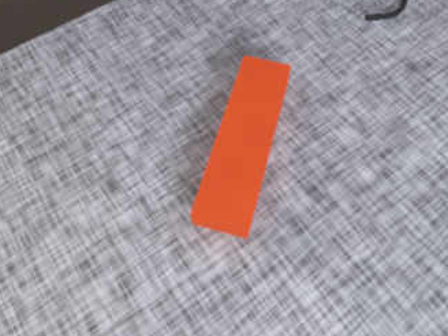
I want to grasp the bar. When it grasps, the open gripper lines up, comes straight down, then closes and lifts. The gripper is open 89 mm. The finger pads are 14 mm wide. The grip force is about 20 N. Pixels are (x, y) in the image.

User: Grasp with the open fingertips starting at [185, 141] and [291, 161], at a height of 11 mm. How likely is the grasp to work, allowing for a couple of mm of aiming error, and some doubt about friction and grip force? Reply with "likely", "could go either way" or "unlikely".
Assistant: likely
